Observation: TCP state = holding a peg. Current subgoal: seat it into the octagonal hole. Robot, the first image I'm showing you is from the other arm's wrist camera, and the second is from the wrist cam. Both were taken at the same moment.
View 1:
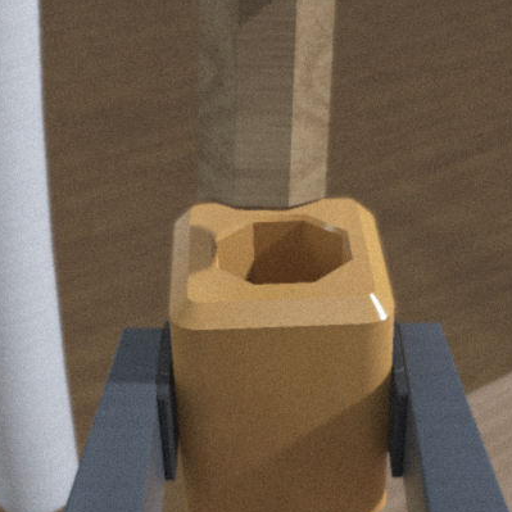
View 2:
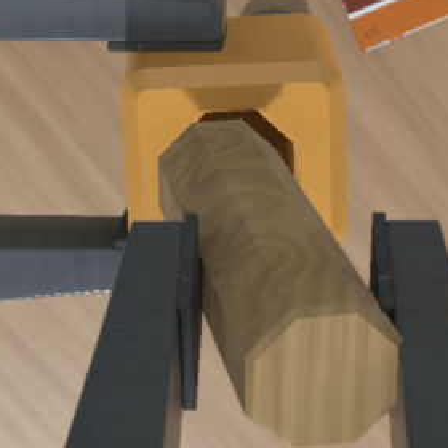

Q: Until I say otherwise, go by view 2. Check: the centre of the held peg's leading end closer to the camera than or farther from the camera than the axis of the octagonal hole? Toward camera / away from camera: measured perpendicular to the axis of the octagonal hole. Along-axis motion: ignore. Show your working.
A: View 2: tip at [216, 175], octagonal hole at [233, 171]
View 1: tip at [260, 193], octagonal hole at [281, 247]
Let g be the gap along the axis, d the offset away from view 2's camera, and s the offset to the right in view 2
s ≈ -2.3 mm
In view 2 it looks 0.4 mm out along the axis: 0.3 g + 0.95 d + 0.02 s = 0.4
In view 1 it looks 6.8 mm out along the axis: 0.87 g + 0.01 d + 0.5 s = 6.8
Solving: g = 9.2 mm, d = -2.4 mm
=> closer

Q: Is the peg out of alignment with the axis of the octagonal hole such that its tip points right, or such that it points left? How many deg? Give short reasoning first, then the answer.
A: Tip at [216, 175]
50 mm back along its center line: [309, 349]
If it were straight, that would be at [217, 329]
The difference has a component of 91.8 px right
At about 10.09 px/mm, that's 91.8 / 10.09 = 9.1 mm
Its tail end leans asin(9.1 / 50) = 10° that way, so its tip points left
=> left, 10 degrees

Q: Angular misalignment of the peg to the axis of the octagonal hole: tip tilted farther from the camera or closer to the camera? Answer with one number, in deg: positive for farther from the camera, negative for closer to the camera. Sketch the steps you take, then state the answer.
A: Tip at [216, 175]
50 mm back along its center line: [309, 349]
If it were straight, that would be at [217, 329]
The difference has a component of 26.1 px farther from the camera
At about 9.18 px/mm, that's 26.1 / 9.18 = 2.8 mm
Its tail end leans asin(2.8 / 50) = 3° that way, so its tip points closer to the camera
=> -3
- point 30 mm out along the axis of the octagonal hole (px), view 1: [276, 24]
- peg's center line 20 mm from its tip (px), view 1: [265, 30]
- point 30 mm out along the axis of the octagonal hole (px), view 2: [236, 248]
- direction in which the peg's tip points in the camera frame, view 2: [-0.18, -0.39, 0.90]
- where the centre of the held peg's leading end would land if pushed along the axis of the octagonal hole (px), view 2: [216, 154]
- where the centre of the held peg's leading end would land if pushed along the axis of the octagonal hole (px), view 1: [262, 257]
